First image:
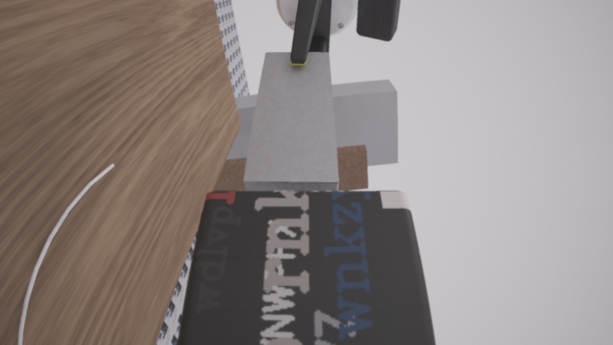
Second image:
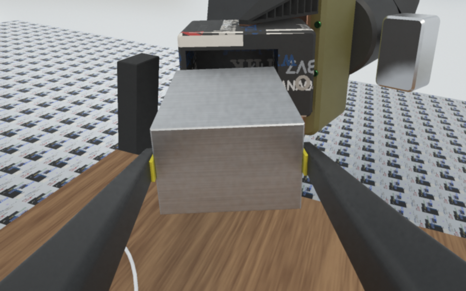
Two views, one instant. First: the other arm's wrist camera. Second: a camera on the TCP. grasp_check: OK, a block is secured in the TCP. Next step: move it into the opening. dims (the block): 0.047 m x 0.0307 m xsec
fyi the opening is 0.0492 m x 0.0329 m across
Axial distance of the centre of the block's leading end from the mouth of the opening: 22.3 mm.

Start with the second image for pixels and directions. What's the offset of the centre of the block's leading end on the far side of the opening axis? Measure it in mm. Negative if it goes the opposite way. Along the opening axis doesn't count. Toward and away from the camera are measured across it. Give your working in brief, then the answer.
The second image: tip at [226, 98], opening at [232, 80]
The first image: tip at [292, 220], opening at [301, 271]
Let g be the gap along the axis, d the offset away from the second image's camera, and s the offset to the right in the second image
s ≈ -1.8 mm
In the second image it looks 9.5 mm out along the axis: 0.26 g + 0.97 d + 0.02 s = 9.5
In the first image it looks 19.1 mm out along the axis: 0.9 g - 0.08 d + 0.42 s = 19.1
Solving: g = 22.4 mm, d = 3.8 mm
Answer: +3.8
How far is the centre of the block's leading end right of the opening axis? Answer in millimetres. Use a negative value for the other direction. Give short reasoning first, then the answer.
Tip at [226, 98], opening at [232, 80]
Gap along the axis ≈ 22.3 mm
Pushed straight in, it lands at [228, 86]
Its miss has a component of 3.4 px left
Scale that way ≈ 1.83 px/mm
Offset = 3.4 / 1.83 = 1.9 mm
Answer: -1.9
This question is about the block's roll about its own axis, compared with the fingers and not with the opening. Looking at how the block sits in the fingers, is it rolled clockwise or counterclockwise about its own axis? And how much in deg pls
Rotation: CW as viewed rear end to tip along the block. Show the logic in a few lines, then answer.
Across its tip, its midline runs from [179, 100] to [272, 97]
Square in the fingers, that would run from [179, 100] to [272, 97]
So it's rolled about 0°
Answer: 0 deg
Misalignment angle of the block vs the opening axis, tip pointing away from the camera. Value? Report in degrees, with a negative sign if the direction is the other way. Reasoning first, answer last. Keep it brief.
If it were straight, the block would be seen about 18° from end-on
It's seen about 17° from end-on
Its rear end leans 18 - 17 = 1° toward the camera, so its tip points away from the camera
Answer: +1
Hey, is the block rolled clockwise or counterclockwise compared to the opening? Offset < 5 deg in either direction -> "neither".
neither
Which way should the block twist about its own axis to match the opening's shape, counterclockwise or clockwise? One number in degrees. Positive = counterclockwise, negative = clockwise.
0
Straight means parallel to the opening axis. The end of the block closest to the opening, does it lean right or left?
It leans left.
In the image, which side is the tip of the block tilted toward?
Left
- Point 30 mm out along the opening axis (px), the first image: [302, 200]
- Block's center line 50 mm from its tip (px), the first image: [296, 127]
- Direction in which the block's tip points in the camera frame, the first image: [-0.01, 0.78, -0.63]
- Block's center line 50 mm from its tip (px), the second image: [227, 136]
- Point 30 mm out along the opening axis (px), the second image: [230, 96]
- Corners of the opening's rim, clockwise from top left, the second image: [185, 50], [278, 48], [277, 108], [189, 109]
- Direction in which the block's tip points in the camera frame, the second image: [-0.03, -0.40, 0.92]
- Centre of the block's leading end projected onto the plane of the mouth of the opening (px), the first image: [291, 274]
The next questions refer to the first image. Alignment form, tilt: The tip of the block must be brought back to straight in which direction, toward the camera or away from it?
The tip must be brought back 3° toward the camera.
